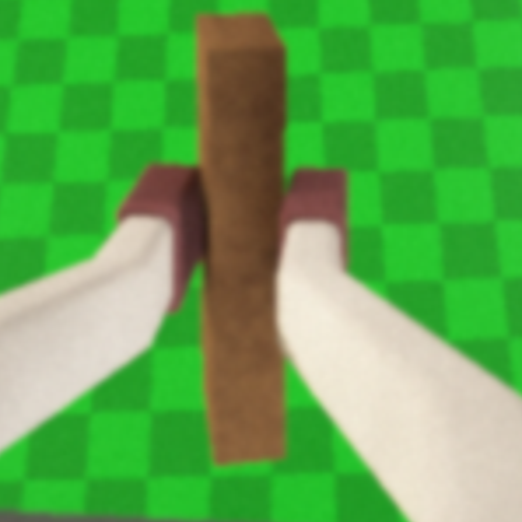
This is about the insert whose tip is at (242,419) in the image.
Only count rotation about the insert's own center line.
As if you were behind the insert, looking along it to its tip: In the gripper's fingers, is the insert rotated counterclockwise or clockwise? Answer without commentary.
counterclockwise
